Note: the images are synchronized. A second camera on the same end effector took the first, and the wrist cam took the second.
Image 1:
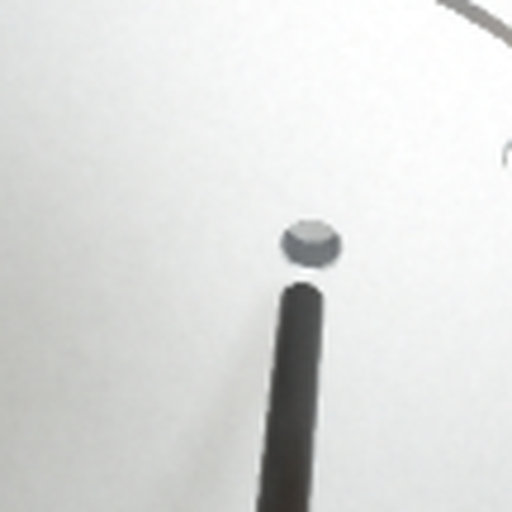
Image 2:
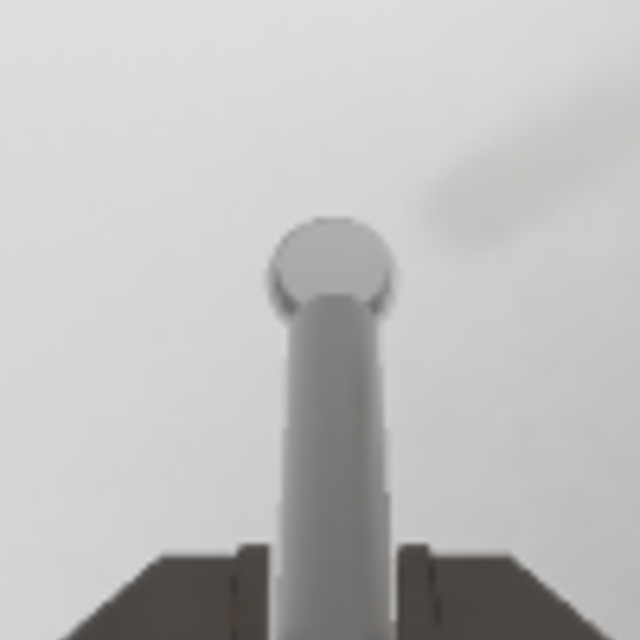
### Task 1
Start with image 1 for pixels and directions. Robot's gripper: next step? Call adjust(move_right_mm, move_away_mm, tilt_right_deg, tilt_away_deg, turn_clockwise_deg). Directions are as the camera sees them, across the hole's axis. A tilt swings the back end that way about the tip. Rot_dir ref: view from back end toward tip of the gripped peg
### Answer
adjust(0.4, 0.4, 0, 0, 0)
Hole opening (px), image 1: [311, 246]
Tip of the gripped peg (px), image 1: [302, 301]
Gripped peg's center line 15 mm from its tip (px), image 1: [294, 390]
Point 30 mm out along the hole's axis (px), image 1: [295, 420]
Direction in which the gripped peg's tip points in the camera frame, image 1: [0.00, -0.46, 0.89]
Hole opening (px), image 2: [332, 281]
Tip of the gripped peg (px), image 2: [334, 338]
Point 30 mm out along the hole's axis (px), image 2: [334, 421]
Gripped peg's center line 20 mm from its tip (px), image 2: [334, 438]
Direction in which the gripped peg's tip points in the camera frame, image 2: [0.00, -0.27, 0.96]
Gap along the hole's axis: 11.0 mm
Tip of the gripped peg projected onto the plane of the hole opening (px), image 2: [333, 291]
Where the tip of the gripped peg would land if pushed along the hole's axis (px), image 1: [307, 243]
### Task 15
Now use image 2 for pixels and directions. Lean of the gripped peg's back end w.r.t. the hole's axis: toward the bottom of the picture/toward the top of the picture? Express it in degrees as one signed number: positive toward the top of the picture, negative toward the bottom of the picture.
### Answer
0
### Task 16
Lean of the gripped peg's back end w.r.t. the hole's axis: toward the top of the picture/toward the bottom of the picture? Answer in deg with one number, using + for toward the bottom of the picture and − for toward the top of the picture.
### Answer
0
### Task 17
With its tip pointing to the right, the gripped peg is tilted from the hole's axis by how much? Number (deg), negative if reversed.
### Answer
0
